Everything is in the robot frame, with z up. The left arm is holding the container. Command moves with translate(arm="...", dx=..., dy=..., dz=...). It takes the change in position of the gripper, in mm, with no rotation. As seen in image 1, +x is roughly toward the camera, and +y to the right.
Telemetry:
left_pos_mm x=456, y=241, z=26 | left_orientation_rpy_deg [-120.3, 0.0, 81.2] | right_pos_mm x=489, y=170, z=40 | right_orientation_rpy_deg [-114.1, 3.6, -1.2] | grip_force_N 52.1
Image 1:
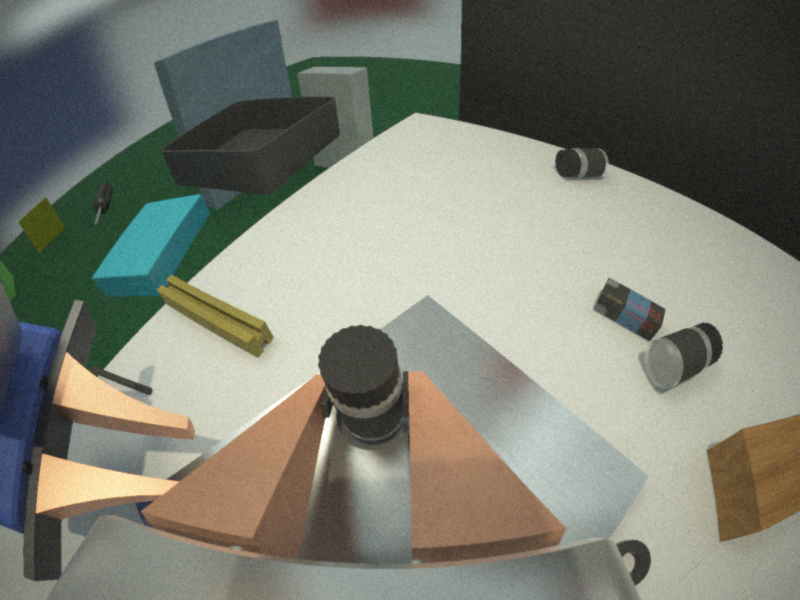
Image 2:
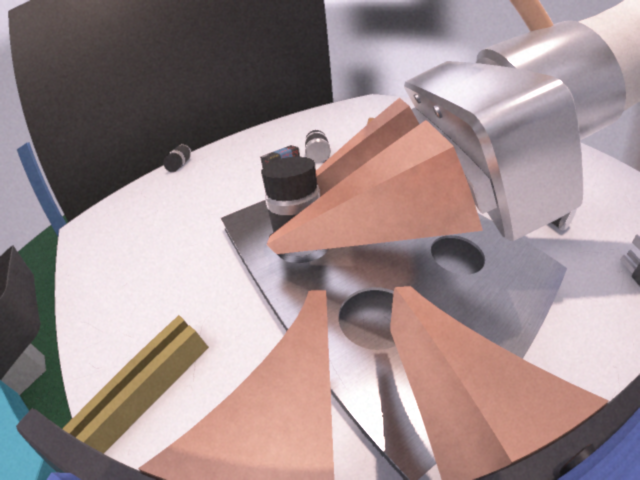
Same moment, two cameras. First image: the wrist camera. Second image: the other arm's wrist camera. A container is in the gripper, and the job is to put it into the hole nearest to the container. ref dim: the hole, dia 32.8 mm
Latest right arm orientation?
[-114.1, 3.6, -1.2]
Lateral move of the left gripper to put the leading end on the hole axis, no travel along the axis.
translate(arm="left", dx=1, dy=0, dz=0)
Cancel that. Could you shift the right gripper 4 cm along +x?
translate(arm="right", dx=40, dy=0, dz=0)
